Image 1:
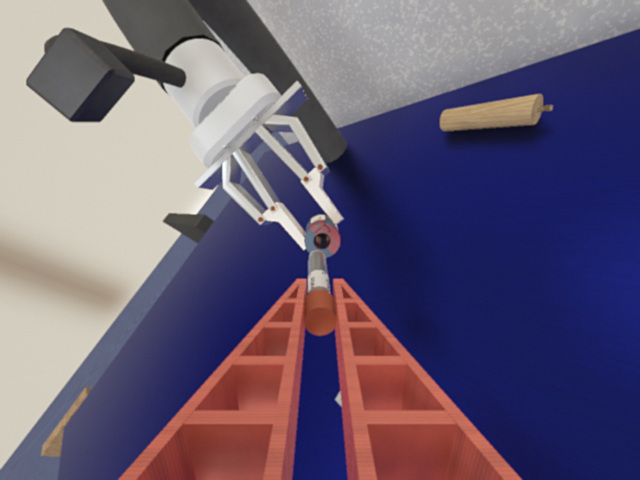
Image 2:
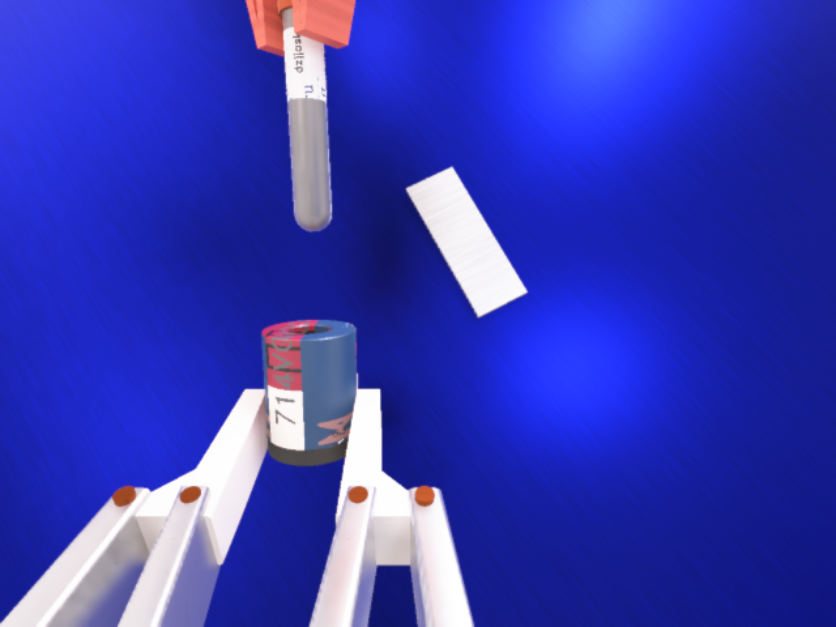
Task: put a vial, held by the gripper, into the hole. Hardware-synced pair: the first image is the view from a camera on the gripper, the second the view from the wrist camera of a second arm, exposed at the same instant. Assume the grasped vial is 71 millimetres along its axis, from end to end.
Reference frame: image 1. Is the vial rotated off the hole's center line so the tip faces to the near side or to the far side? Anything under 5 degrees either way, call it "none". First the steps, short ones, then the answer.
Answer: If it were straight, the vial would be seen about 21° from end-on
It's seen about 21° from end-on
Its back end leans 21 - 21 = 0°
Final answer: none
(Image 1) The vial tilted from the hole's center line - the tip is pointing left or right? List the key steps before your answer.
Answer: Tip at (316, 255)
50 mm back along its center line: (319, 293)
If it were straight, that would be at (315, 293)
The difference has a component of 3.4 px right
At about 2.15 px/mm, that's 3.4 / 2.15 = 1.6 mm
Its back end leans asin(1.6 / 50) = 2° that way, so its tip points left
Final answer: Left
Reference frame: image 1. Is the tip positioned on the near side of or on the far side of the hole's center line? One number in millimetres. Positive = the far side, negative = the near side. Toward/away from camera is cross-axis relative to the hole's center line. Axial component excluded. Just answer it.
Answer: +0.1
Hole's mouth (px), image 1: (322, 241)
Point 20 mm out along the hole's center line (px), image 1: (322, 250)
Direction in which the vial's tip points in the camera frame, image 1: [-0.03, -0.30, 0.95]
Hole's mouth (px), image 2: (309, 328)
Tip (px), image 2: (314, 231)
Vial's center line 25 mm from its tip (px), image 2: (309, 140)
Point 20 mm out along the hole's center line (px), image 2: (306, 262)
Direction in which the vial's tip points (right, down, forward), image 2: [0.02, 0.99, 0.16]
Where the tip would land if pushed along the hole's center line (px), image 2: (317, 330)
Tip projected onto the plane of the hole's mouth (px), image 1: (317, 241)
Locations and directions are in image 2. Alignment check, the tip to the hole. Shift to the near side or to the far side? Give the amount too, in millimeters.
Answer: 2.9 mm to the far side
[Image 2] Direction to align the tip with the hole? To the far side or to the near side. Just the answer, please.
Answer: Far side
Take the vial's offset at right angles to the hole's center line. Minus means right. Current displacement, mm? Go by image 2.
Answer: -2.4 mm
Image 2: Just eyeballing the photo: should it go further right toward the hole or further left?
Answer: It should go further left.
